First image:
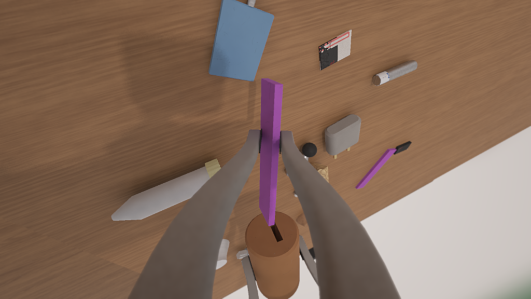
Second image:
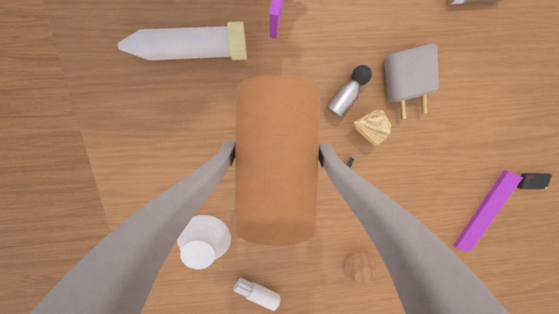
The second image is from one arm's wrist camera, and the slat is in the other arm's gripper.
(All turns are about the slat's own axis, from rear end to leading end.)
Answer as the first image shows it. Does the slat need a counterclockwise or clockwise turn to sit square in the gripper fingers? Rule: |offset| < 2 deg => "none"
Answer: Clockwise
